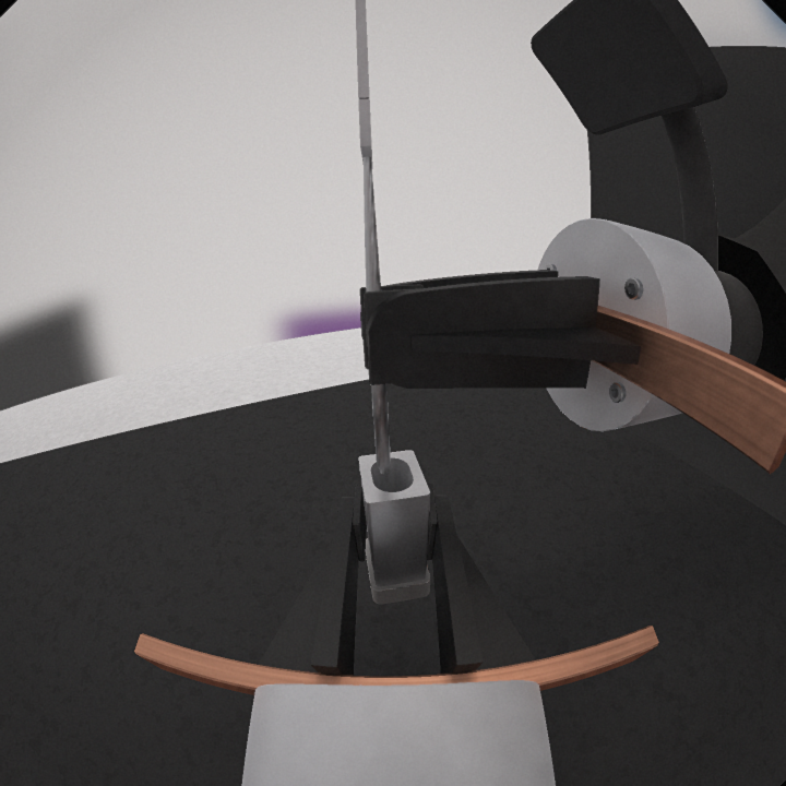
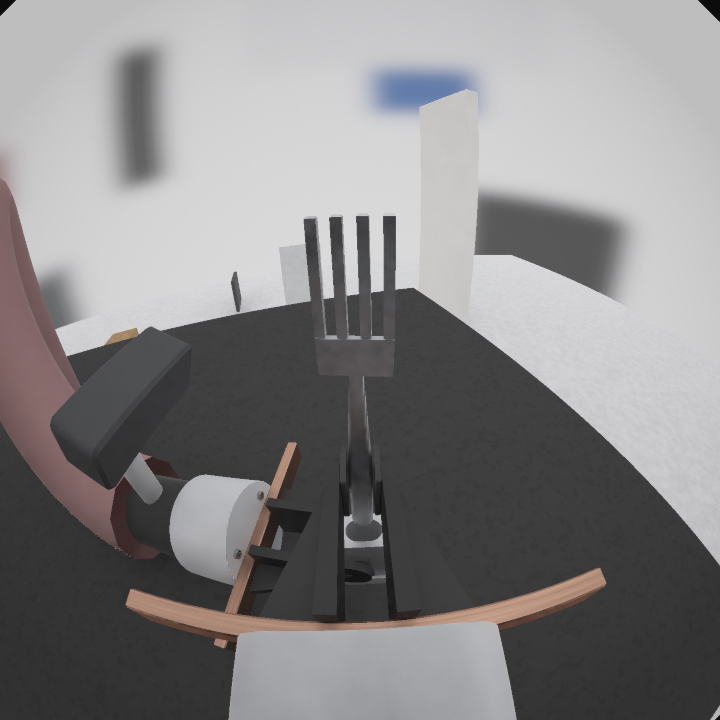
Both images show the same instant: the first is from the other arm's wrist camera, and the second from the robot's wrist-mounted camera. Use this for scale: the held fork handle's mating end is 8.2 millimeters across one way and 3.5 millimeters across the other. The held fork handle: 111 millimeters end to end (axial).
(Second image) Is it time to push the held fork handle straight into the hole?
No. Roll the held fork handle 7 deg anticlockwise, as seen from its rear end. Then slide it straight in.
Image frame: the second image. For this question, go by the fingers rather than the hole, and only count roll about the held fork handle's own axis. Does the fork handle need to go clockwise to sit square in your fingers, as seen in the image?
No
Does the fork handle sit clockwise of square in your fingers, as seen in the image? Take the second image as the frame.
Yes
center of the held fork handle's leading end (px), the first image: [384, 468]
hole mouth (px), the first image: [391, 474]
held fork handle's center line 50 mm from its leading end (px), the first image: [372, 265]
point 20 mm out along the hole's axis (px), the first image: [388, 406]
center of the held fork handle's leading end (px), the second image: [362, 523]
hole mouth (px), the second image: [363, 530]
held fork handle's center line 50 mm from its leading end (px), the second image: [359, 439]
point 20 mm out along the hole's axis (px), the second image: [362, 504]
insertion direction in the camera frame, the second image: [0.04, 0.85, 0.53]
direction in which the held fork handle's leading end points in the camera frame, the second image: [0.04, 0.85, 0.53]
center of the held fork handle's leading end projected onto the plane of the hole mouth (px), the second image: [362, 526]
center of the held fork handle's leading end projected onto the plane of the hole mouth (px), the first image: [384, 475]
